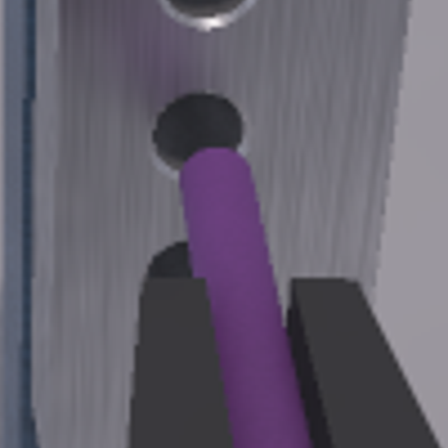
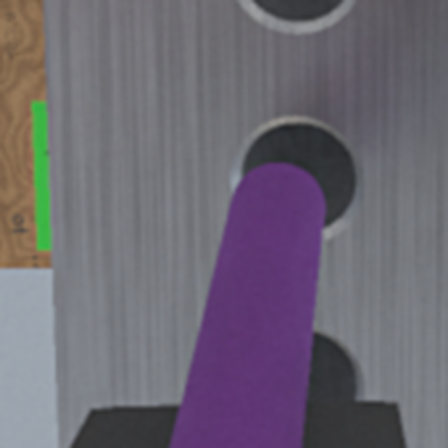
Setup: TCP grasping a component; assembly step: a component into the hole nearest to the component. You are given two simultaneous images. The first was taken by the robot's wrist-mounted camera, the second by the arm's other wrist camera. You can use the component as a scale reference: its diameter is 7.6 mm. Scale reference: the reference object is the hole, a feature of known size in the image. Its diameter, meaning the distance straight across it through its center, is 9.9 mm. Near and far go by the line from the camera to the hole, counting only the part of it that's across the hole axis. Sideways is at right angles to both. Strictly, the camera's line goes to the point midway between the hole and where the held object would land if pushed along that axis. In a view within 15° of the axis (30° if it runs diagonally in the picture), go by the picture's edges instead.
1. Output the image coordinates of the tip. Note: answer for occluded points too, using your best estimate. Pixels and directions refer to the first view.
(216, 179)
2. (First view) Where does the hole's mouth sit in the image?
(199, 137)
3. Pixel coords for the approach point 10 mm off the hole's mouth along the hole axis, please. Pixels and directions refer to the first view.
(218, 184)
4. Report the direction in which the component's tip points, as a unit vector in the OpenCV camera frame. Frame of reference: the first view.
[0.00, -0.48, 0.88]
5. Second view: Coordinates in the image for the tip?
(277, 208)
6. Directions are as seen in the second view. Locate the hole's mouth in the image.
(297, 181)
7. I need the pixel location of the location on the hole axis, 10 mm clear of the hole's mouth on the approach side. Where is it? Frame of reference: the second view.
(276, 230)
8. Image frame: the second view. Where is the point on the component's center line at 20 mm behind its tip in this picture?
(256, 330)
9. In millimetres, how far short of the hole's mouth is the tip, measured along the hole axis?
7.6 mm
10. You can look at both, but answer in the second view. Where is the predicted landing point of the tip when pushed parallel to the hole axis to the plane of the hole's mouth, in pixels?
(293, 172)
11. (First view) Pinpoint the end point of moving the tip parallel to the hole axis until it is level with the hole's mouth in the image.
(202, 143)
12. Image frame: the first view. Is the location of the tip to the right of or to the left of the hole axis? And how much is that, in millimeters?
0.0 mm
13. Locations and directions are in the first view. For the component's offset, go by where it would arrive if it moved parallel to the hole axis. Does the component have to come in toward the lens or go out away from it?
in
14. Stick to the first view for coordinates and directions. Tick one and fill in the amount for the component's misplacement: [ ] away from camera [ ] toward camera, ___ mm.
Away from camera, 0.8 mm
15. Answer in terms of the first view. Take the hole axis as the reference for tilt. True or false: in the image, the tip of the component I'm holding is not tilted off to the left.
True
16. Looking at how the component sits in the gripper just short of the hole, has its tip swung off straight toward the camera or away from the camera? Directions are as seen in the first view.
Its tip has swung 2.8° away from the camera.
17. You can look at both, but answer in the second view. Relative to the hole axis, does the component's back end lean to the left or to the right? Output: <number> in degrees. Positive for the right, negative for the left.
+5.8
